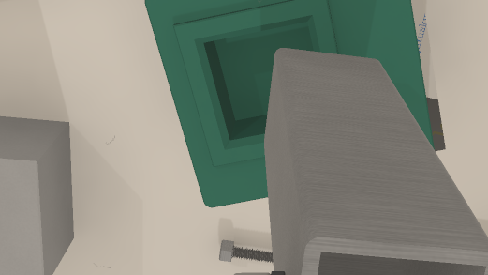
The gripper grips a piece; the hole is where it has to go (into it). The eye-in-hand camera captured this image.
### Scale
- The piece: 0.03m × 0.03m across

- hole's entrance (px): x=267, y=84
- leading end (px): x=321, y=105
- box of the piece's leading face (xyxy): [263, 46, 382, 159]
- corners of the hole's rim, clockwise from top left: x=202, y=44, x=307, y=23, x=328, y=123, x=229, y=142
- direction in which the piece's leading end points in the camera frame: [-0.09, -0.40, 0.91]

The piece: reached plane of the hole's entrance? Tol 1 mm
no
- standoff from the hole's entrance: 13 mm
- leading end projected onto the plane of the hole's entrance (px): x=321, y=91
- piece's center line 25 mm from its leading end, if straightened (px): x=321, y=136

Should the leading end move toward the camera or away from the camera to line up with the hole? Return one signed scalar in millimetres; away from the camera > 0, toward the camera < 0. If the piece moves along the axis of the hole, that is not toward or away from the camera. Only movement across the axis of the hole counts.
0

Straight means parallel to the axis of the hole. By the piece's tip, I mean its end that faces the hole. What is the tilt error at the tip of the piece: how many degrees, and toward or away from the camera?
2° away from the camera

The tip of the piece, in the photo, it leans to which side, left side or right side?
left

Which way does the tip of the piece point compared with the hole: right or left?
Left

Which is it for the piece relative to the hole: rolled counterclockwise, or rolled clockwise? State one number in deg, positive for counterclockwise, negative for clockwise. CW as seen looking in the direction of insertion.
-20
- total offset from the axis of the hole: 16 mm
